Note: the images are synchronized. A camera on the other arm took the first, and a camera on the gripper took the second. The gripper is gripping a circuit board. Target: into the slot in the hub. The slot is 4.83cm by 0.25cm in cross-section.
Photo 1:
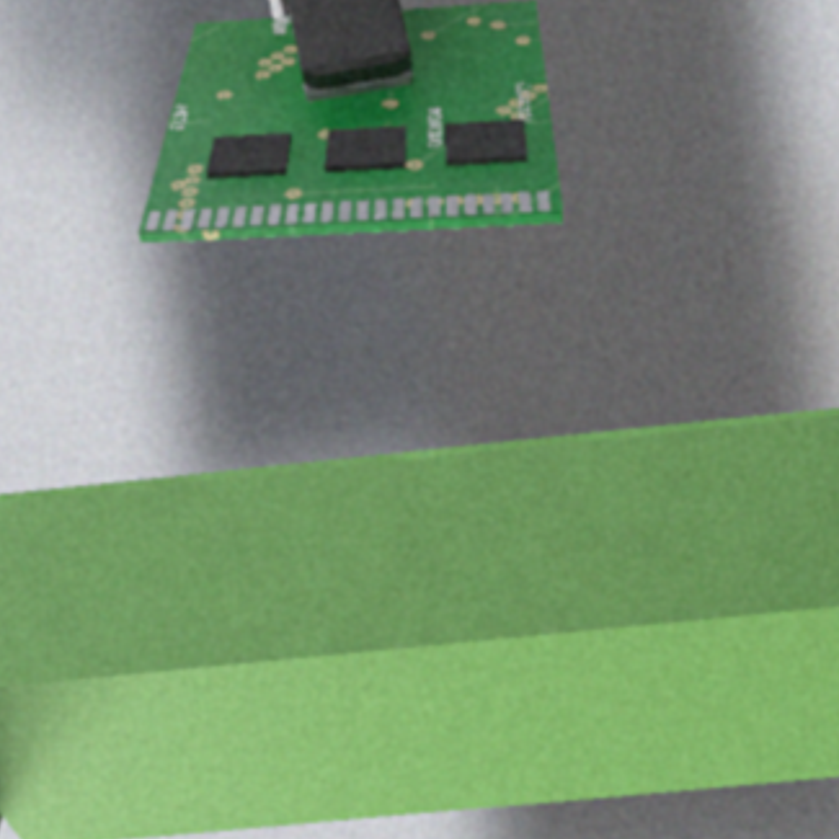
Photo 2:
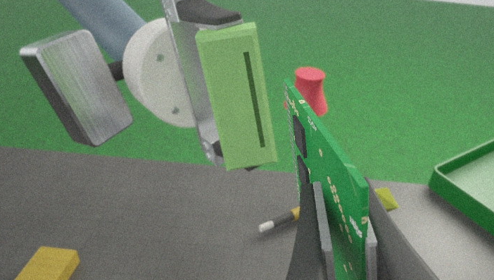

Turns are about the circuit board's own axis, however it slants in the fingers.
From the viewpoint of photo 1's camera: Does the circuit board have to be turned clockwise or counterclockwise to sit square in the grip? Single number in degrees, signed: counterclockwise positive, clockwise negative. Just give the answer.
-1
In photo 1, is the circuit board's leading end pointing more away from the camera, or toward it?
toward
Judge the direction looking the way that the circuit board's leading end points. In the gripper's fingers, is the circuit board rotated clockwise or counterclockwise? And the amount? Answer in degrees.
clockwise, 1 degree
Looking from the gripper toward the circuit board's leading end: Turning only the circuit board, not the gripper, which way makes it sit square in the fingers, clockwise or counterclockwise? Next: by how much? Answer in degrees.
counterclockwise, 1 degree
